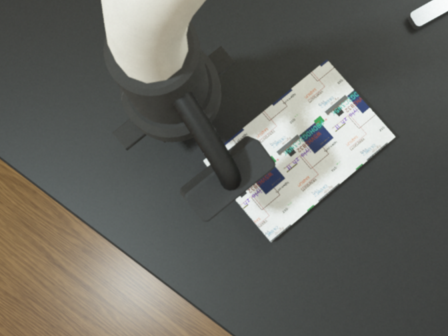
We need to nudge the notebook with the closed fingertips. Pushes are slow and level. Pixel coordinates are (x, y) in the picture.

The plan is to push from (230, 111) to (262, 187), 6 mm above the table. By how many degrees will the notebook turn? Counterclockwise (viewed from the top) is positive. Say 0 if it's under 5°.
34
